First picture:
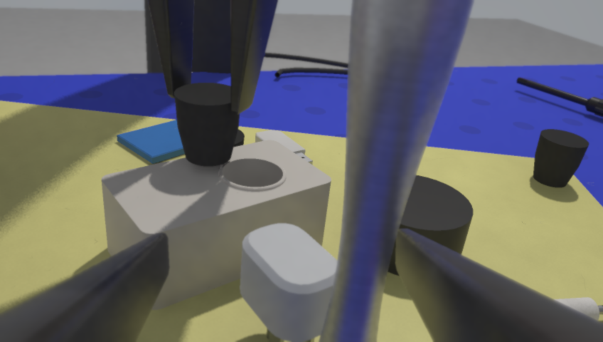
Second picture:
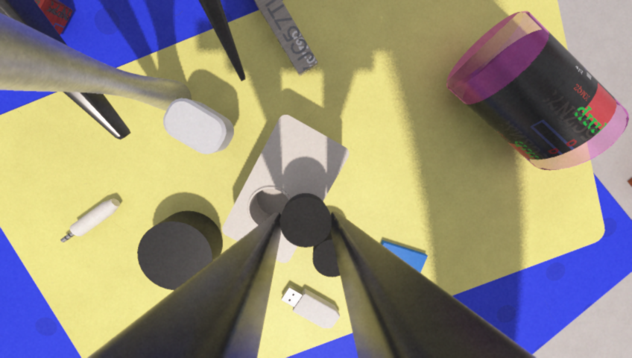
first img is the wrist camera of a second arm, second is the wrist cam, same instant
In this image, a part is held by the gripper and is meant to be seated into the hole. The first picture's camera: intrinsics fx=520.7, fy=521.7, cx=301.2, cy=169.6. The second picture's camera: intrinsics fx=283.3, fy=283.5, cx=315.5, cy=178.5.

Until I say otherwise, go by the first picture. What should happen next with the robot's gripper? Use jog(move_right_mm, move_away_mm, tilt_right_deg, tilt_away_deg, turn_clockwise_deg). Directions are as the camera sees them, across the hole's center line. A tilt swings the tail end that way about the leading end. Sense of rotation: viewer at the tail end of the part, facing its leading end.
jog(18.9, -10.2, 1, 0, 0)
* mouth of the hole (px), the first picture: x=252, y=172
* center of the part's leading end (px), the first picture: x=208, y=155
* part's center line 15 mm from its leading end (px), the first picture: x=208, y=123
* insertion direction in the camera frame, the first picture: [-0.10, 0.88, 0.46]
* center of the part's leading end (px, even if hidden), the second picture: x=305, y=208
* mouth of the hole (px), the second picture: x=270, y=208
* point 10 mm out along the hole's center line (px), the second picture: x=268, y=213
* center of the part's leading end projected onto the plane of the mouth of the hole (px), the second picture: x=305, y=207
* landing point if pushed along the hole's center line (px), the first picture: x=208, y=159
